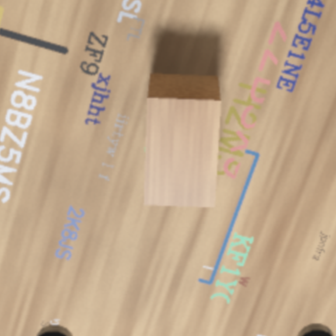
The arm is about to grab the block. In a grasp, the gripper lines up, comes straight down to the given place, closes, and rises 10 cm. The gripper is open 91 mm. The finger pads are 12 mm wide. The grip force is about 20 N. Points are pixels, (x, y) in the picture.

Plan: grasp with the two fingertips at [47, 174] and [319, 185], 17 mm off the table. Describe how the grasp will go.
It's held firmly, and lifts cleanly.
